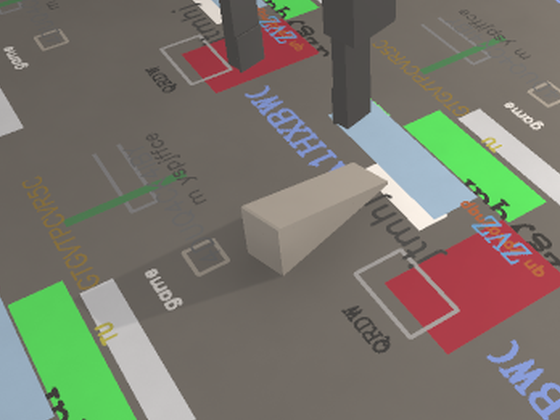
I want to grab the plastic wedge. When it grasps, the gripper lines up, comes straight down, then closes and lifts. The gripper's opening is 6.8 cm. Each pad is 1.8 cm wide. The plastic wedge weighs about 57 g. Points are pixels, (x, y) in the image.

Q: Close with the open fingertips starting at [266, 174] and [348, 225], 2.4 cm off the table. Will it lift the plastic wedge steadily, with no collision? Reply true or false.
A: true
